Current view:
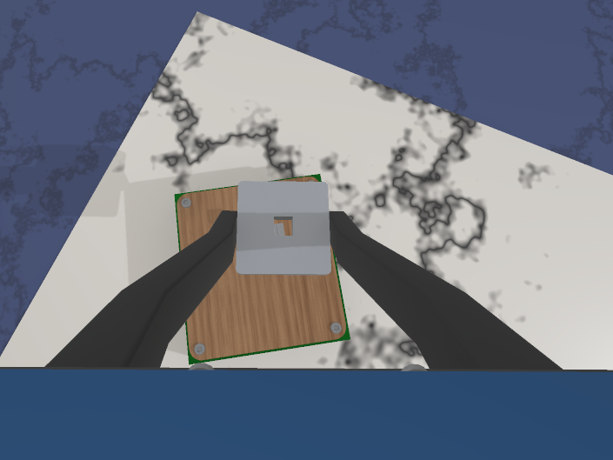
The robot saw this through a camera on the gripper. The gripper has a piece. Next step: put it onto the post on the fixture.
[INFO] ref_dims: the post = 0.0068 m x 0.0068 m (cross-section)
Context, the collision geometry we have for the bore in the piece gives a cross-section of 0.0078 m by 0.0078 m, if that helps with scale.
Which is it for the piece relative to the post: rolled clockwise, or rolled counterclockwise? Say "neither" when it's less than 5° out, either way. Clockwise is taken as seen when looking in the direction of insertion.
Clockwise

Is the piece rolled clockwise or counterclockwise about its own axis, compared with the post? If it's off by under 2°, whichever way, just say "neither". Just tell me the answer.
Clockwise

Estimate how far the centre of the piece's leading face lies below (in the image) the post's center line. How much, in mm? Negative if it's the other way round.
3.0

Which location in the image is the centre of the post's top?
(277, 230)

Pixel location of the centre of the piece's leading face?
(282, 228)

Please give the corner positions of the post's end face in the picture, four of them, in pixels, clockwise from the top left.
(269, 224), (283, 222), (285, 236), (271, 238)

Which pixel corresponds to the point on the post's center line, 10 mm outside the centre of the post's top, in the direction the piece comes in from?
(277, 227)

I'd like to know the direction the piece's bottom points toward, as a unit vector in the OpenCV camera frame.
[-0.02, 0.31, 0.95]

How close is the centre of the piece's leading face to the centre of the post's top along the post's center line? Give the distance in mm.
Hard to tell when looking along the axis: roughly 21 to 43 mm. A side view would help.

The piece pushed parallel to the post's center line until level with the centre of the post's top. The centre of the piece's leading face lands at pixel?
(280, 236)

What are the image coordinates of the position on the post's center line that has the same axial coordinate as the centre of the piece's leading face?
(278, 221)

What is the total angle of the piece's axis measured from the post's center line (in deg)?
2
